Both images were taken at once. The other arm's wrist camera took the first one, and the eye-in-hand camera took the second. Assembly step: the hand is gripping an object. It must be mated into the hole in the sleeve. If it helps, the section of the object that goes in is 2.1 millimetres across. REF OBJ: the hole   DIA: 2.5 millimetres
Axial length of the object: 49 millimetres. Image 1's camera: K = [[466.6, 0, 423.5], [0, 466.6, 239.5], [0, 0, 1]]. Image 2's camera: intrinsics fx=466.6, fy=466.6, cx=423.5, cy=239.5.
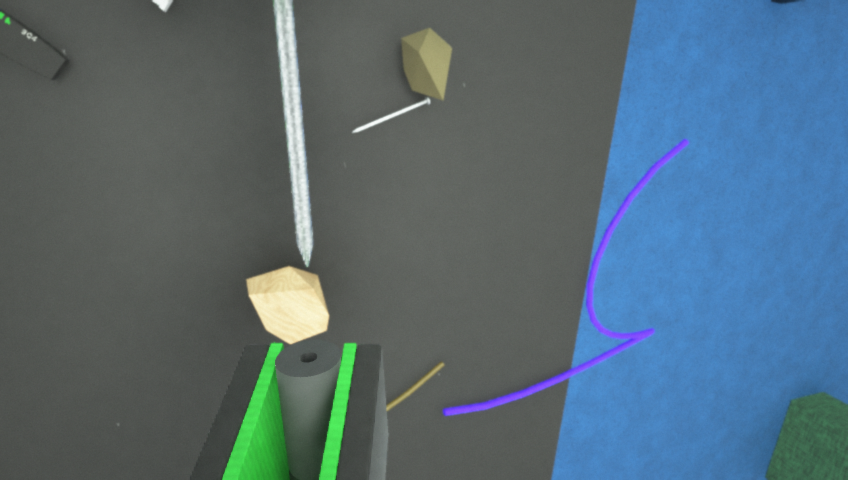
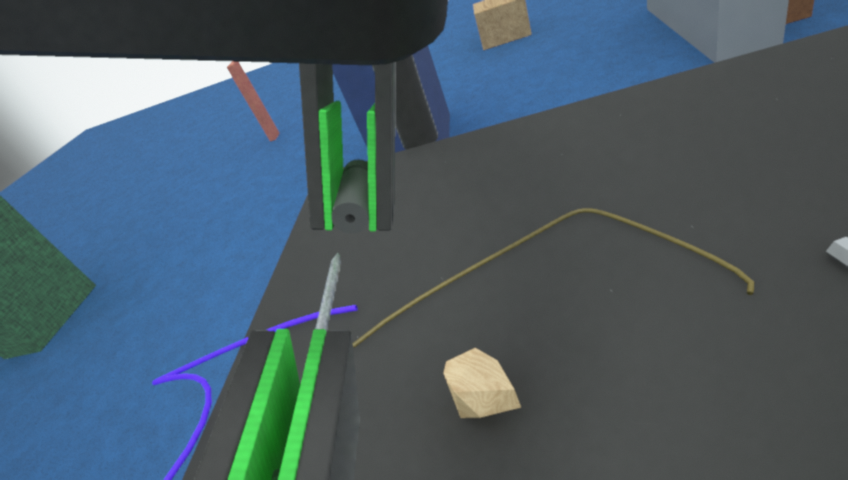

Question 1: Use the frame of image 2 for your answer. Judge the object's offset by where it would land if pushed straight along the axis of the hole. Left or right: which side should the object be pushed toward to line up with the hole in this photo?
right
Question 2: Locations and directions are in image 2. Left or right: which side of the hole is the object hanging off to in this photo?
left
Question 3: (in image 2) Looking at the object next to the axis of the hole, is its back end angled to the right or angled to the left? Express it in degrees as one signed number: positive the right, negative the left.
0
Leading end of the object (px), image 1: [307, 266]
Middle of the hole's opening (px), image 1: [308, 357]
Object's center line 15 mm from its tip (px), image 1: [296, 148]
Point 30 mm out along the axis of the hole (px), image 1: [286, 137]
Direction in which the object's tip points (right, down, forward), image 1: [0.00, 0.94, 0.34]
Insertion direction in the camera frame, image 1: [0.00, 0.94, 0.34]
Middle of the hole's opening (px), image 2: [350, 218]
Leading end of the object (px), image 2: [338, 253]
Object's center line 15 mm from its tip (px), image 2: [327, 301]
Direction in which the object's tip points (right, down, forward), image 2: [-0.01, -0.59, 0.81]
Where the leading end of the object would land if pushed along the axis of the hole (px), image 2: [345, 218]
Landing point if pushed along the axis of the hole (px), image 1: [315, 357]
